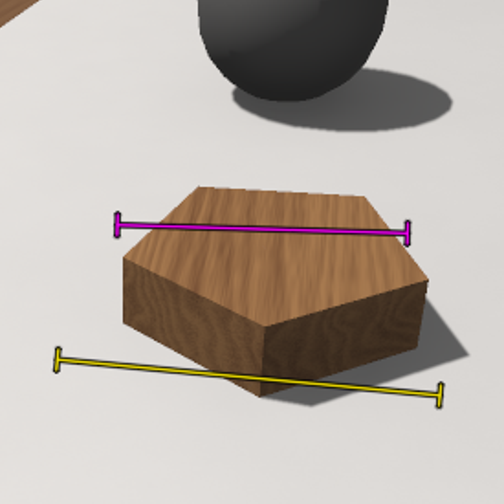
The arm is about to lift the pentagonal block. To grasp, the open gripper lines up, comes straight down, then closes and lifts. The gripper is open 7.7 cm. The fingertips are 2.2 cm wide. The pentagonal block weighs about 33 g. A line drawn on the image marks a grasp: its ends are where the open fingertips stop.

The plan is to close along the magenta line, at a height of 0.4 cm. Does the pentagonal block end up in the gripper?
Yes
